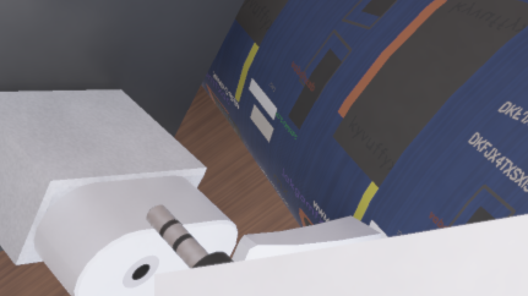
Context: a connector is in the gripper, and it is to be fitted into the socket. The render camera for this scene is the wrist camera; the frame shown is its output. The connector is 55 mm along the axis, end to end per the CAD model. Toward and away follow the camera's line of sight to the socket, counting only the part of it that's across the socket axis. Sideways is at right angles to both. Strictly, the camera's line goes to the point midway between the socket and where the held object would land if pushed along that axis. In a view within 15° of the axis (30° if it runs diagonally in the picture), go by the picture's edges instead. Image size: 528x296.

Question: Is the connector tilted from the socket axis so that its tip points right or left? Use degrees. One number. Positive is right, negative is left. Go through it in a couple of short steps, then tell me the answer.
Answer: Tip at (154, 211)
10 mm back along its center line: (191, 252)
If it were straight, that would be at (194, 252)
The difference has a component of 1.9 px left
At about 6.9 px/mm, that's 1.9 / 6.9 = 0.3 mm
Its tail end leans asin(0.3 / 10) = 2° that way, so its tip points right
Answer: 2

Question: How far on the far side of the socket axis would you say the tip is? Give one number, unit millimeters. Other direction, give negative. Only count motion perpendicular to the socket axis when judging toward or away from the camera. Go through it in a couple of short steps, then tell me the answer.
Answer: Tip at (154, 211), socket at (140, 271)
Gap along the axis ≈ 10.0 mm
Pushed straight in, it lands at (117, 174)
Its miss has a component of 87.9 px to the near side
Scale that way ≈ 2.96 px/mm
Offset = 87.9 / 2.96 = 29.7 mm
Answer: -29.7

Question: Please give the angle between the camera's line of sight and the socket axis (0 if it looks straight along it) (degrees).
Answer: 61

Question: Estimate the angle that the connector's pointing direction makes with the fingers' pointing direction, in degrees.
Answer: 42
